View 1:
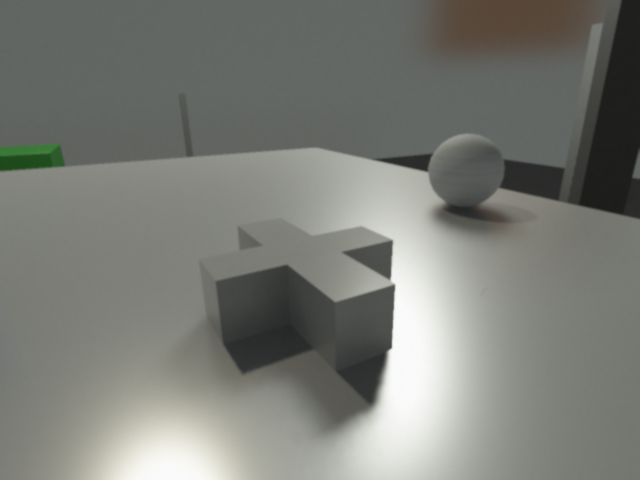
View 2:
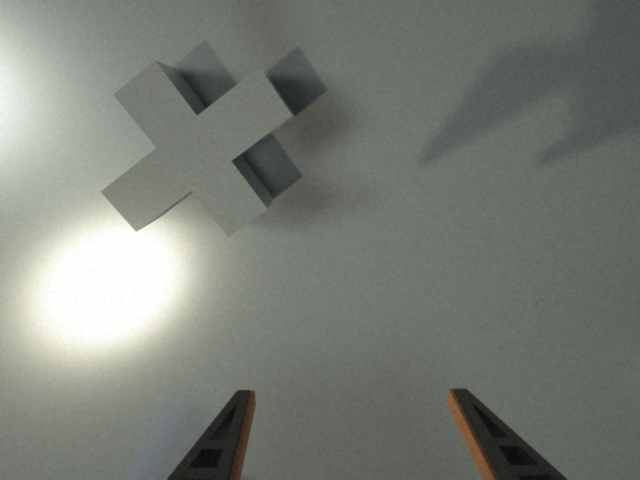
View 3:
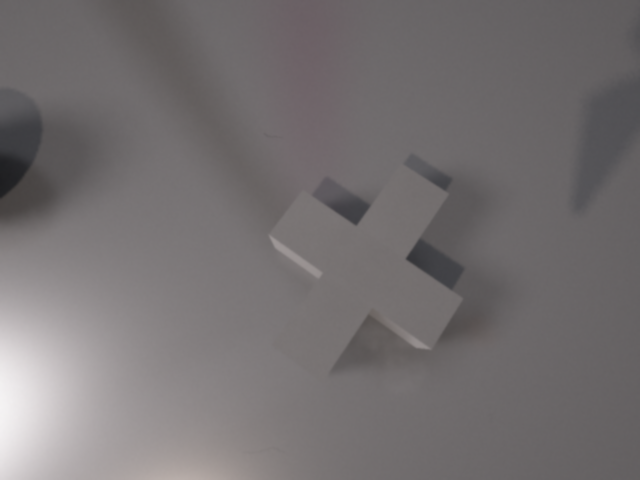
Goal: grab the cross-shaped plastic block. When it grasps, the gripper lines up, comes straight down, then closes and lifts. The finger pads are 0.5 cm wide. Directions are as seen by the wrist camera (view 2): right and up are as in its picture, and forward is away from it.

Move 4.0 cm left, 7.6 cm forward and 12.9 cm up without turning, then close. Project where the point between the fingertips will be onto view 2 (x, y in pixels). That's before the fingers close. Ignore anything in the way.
(253, 58)

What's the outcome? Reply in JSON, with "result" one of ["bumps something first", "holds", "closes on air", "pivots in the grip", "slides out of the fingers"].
{"result": "closes on air"}

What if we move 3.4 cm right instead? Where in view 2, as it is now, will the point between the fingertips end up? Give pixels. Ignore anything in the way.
(476, 396)

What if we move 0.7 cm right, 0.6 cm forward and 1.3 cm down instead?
(374, 432)

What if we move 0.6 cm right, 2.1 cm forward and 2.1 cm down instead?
(366, 435)

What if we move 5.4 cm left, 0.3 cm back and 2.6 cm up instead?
(151, 304)
